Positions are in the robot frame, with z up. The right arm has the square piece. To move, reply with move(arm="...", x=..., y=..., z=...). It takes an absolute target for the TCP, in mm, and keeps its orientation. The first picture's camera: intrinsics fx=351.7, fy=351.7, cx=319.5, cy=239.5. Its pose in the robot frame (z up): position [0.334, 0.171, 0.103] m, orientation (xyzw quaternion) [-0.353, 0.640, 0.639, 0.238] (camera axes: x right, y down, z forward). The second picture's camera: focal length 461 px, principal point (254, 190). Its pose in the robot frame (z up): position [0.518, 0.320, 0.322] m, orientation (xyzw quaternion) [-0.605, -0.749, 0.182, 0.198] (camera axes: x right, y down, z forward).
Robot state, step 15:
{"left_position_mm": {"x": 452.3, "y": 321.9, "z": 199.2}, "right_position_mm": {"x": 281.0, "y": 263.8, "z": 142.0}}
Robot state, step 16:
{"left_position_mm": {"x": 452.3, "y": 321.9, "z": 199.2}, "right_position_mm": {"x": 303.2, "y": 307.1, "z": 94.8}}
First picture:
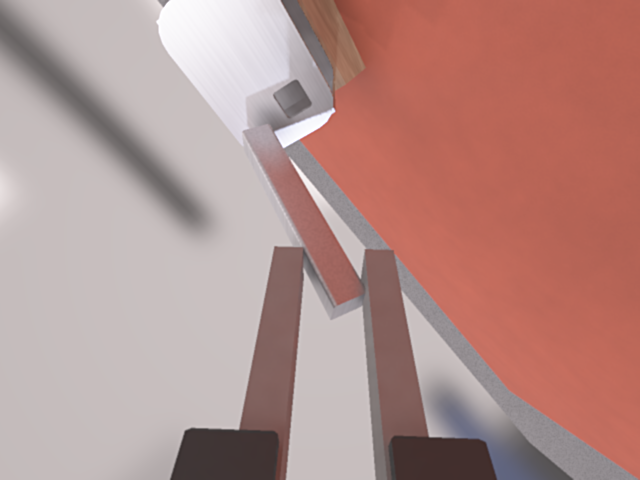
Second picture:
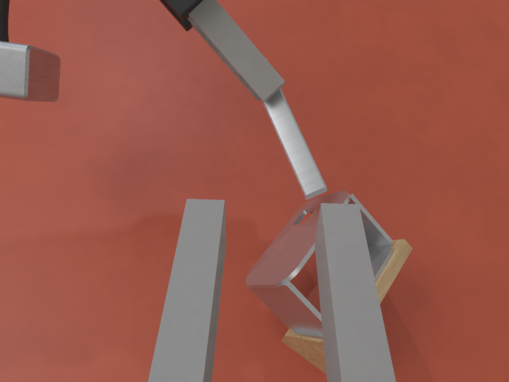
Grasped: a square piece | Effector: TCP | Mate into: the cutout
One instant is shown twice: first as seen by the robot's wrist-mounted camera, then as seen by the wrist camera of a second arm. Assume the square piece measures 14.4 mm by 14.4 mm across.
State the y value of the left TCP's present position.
321.9 mm
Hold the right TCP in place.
move(arm="right", x=303.2, y=307.1, z=94.8)
